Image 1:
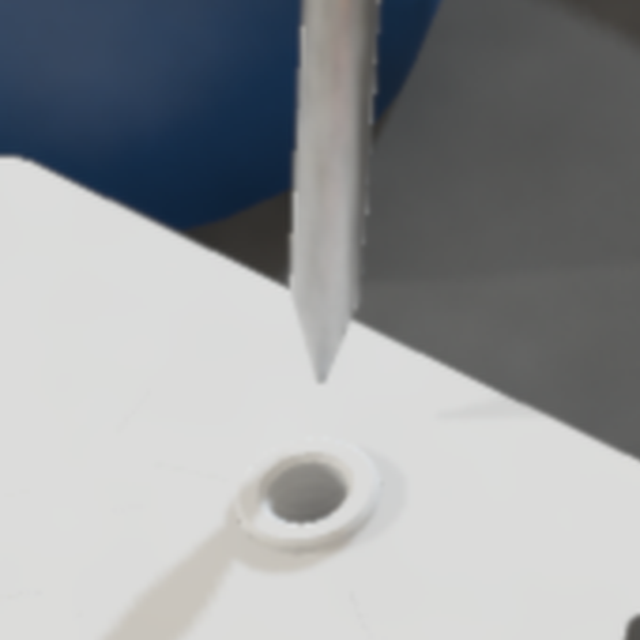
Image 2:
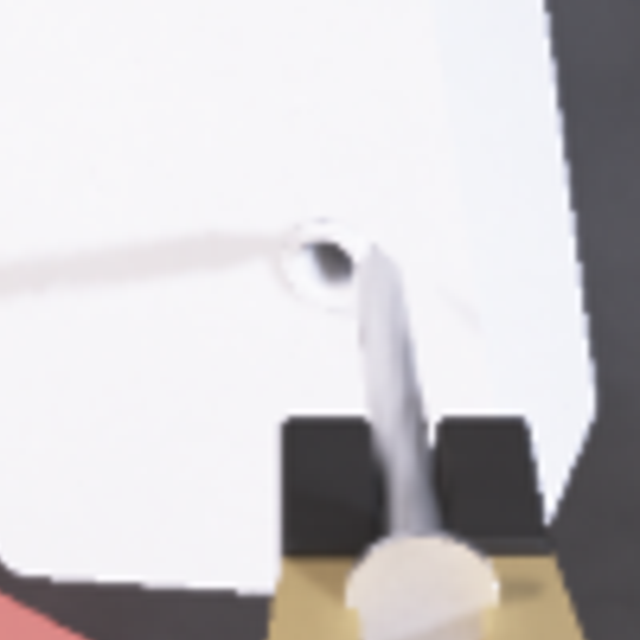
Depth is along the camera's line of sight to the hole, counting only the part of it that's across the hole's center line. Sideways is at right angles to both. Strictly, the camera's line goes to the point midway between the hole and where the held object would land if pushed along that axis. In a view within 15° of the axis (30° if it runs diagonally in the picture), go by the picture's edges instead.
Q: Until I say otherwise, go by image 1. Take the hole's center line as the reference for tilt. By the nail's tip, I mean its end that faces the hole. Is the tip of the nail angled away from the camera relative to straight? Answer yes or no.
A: no

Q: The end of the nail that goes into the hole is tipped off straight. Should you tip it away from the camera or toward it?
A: away

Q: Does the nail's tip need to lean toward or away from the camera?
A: It needs to lean away from the camera.

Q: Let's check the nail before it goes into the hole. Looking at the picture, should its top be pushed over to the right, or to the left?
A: Left

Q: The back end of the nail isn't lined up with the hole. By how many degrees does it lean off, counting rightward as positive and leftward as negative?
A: +17°

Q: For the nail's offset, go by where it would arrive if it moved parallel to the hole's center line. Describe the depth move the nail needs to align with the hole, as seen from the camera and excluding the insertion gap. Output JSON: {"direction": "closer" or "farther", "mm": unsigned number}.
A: {"direction": "closer", "mm": 7.1}

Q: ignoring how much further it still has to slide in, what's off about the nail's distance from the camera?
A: it's too far

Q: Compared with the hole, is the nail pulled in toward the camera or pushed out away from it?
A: Pushed out

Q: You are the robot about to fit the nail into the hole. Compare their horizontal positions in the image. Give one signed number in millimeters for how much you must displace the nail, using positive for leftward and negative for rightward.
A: +3.3 mm

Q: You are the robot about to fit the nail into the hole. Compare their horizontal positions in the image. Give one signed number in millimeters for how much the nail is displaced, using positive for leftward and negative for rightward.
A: -3.3 mm
